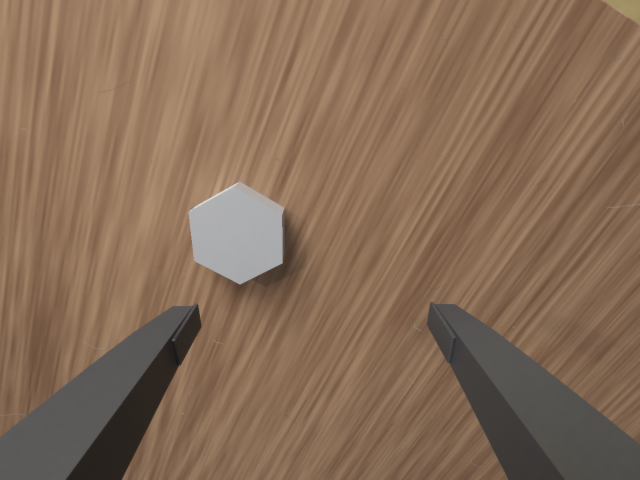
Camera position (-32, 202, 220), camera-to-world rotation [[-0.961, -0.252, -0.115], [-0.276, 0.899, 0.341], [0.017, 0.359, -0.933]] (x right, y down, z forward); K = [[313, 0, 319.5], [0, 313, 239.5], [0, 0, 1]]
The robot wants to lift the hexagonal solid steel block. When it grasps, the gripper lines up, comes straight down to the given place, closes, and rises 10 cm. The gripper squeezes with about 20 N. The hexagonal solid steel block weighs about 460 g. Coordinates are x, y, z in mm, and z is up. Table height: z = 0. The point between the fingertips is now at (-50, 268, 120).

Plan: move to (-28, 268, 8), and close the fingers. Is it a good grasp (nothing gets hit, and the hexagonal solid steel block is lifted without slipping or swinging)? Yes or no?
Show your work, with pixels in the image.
Open fingertips: (222, 215) and (345, 215)
Their height above the table: 8 mm
Way in: a finger hits the hexagonal solid steel block at (216, 212).
Answer: No

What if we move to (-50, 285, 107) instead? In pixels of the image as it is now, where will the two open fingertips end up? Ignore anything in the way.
(204, 330) and (402, 328)

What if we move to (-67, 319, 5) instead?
(261, 287) and (371, 286)
